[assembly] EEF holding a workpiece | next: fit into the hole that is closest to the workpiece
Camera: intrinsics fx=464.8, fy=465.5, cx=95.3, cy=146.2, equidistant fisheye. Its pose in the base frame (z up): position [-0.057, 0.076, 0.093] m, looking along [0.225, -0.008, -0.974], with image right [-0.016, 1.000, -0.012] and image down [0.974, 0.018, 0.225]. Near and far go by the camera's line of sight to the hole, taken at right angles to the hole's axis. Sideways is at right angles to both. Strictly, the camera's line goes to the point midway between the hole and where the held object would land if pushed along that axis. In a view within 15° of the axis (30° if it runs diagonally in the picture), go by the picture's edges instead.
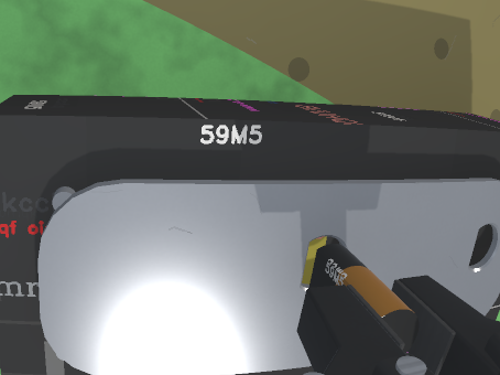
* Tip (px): [326, 270]
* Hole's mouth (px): [321, 264]
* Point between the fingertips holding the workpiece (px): [366, 304]
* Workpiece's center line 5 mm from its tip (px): [336, 280]
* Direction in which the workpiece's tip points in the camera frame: [0.01, -0.22, 0.97]
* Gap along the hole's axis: 3.2 mm
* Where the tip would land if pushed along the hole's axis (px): [321, 264]
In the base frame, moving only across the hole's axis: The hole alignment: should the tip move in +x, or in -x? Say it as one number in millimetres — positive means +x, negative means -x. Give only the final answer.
0.0
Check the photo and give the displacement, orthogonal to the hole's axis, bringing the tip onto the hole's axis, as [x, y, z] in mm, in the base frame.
[0.0, 0.0, 0.0]
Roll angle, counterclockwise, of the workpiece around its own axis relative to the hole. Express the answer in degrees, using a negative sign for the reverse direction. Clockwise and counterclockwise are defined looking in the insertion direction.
0
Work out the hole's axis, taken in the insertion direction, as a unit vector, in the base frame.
[0.00, 0.00, -1.00]
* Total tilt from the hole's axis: 0°
